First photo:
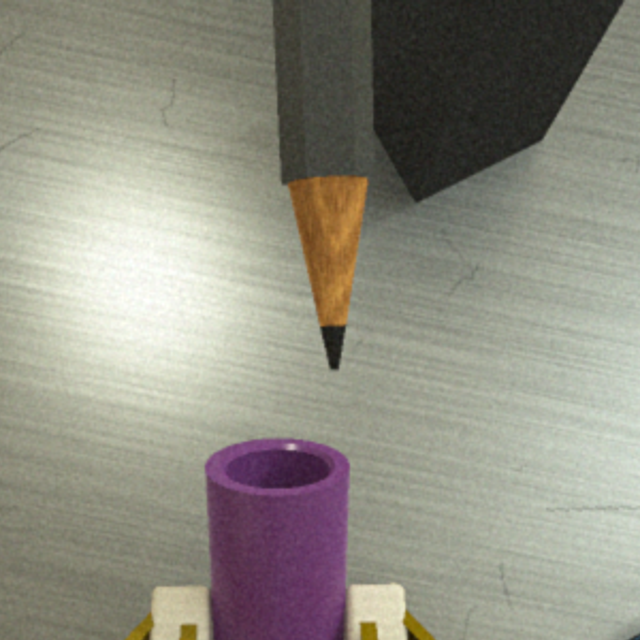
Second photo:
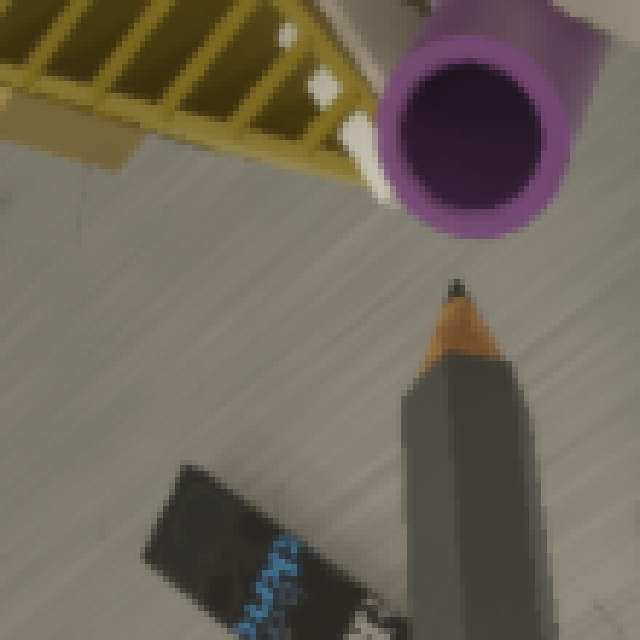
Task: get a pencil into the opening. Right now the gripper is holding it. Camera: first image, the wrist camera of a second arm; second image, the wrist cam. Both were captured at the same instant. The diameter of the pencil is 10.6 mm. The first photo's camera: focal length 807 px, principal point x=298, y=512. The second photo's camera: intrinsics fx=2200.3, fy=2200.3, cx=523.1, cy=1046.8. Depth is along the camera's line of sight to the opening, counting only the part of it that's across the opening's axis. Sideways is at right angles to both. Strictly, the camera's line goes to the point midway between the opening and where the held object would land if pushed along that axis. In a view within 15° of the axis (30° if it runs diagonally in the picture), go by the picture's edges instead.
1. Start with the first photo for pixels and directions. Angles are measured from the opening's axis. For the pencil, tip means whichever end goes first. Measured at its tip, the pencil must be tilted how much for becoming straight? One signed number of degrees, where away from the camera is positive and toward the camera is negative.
+12°
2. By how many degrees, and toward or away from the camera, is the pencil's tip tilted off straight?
12 degrees, toward the camera.
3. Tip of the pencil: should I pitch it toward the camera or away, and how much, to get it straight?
Away, 12°
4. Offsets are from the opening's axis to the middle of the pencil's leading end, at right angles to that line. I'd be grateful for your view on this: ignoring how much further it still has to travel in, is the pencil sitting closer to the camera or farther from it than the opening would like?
farther
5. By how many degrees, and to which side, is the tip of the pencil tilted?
3° to the right
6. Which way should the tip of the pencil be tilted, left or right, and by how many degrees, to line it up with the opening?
Left, 3 degrees
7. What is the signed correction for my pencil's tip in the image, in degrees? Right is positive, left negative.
-3°
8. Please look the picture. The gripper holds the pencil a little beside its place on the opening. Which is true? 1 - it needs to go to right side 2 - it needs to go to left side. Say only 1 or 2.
2
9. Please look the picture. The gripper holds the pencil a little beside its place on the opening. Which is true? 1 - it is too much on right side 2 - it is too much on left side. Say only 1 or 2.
1
